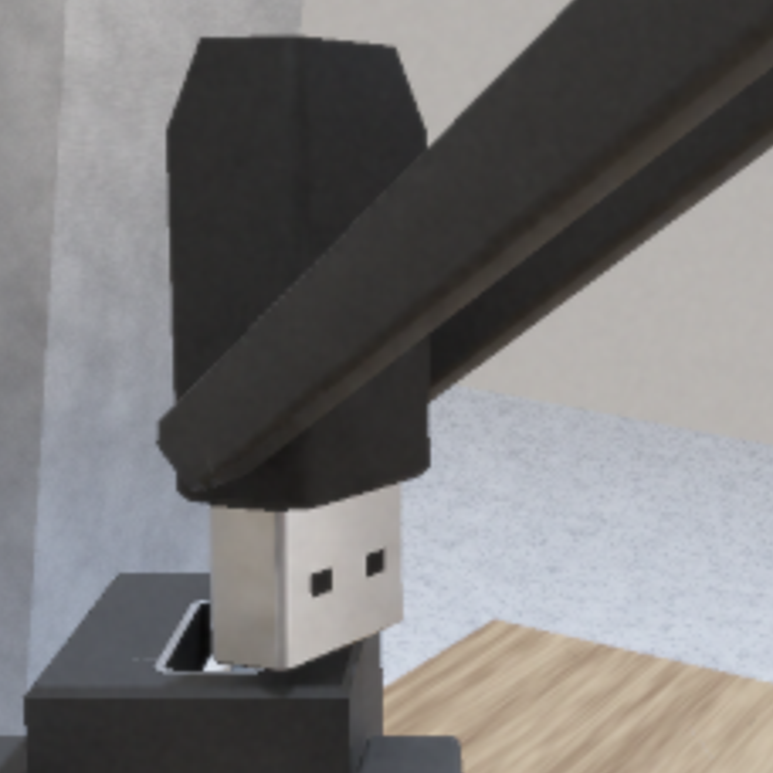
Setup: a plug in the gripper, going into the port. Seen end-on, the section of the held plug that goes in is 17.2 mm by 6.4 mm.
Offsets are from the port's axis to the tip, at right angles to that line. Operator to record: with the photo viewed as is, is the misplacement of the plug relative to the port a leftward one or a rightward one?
Rightward
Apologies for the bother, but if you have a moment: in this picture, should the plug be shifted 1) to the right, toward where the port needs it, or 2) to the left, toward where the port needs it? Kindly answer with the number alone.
2
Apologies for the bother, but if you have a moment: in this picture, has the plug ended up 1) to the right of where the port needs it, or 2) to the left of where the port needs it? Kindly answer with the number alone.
1
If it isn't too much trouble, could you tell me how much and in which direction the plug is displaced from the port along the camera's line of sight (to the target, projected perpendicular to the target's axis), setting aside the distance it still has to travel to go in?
6 mm toward the camera
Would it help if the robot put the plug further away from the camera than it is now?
Yes
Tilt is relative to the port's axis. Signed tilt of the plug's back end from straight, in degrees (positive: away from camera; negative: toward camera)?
+3°
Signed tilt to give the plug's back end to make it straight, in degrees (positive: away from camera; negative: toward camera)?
-3°
